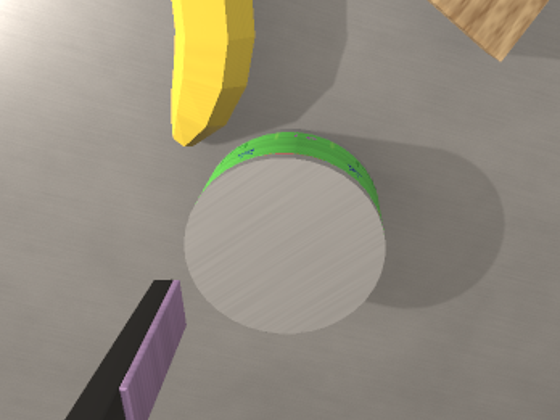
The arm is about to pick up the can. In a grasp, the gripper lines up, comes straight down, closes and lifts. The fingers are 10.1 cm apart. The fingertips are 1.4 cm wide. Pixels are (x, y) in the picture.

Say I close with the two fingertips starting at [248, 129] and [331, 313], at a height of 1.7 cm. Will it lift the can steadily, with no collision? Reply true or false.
true
